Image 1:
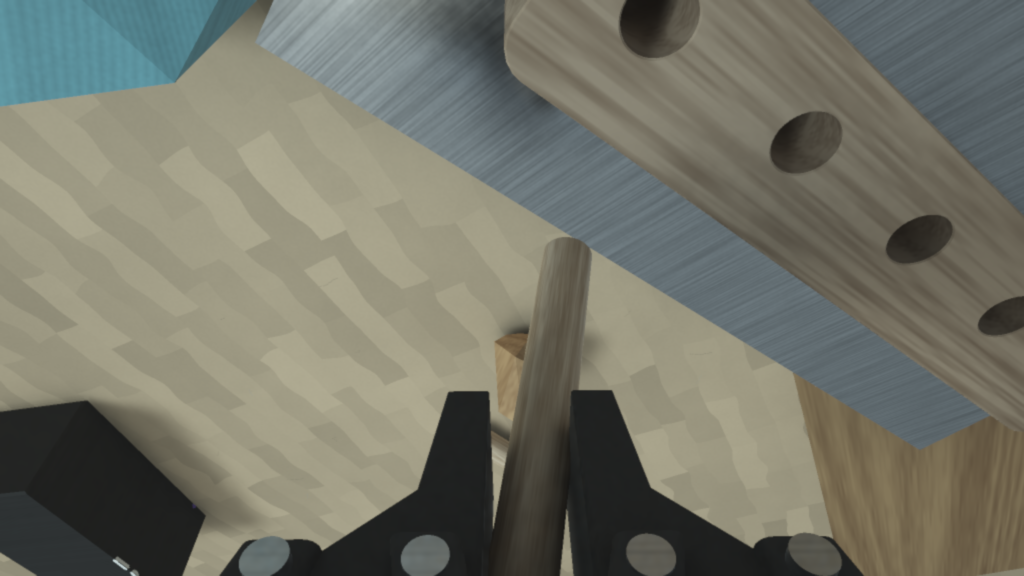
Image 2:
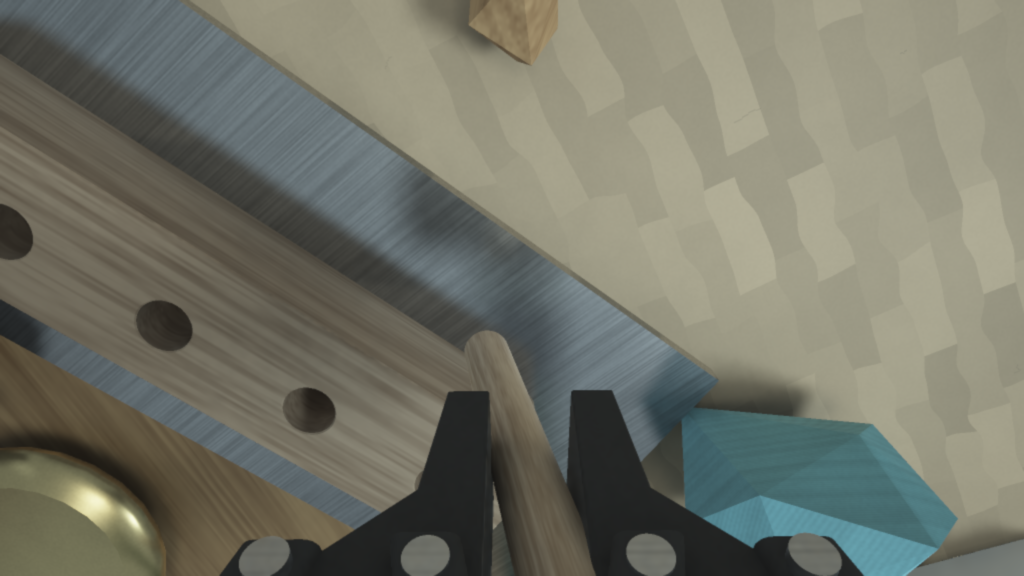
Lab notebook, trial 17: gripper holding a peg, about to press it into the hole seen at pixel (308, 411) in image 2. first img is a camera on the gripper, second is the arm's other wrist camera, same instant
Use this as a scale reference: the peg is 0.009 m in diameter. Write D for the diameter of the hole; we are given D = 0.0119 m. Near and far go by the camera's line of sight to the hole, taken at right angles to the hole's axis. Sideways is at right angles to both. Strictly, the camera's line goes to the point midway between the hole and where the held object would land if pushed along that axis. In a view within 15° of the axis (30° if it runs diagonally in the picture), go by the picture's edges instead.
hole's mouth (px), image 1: (806, 144)
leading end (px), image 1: (567, 255)
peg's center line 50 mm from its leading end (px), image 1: (530, 516)
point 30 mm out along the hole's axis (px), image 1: (885, 251)
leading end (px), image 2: (486, 351)
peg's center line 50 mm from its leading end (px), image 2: (533, 497)
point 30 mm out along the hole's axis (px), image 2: (257, 501)
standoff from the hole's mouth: 7.1 mm
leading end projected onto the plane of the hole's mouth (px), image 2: (487, 336)
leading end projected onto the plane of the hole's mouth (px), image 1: (564, 232)
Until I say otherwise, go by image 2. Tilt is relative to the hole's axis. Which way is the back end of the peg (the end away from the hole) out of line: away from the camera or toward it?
Toward it
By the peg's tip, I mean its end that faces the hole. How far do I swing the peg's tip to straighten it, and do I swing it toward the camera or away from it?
8°, toward the camera
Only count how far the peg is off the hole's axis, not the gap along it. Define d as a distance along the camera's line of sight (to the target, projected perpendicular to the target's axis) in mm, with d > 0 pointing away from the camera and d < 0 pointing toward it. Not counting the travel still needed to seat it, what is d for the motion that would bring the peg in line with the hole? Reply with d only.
32.2
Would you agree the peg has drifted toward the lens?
Yes
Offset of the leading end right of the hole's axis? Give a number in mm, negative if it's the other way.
31.1
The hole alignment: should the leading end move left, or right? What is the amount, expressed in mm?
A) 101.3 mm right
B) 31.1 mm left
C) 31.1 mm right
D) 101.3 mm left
B
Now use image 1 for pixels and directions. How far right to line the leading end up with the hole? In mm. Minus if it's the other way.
44.7
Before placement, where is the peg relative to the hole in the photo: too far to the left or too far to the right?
It's too far to the left.
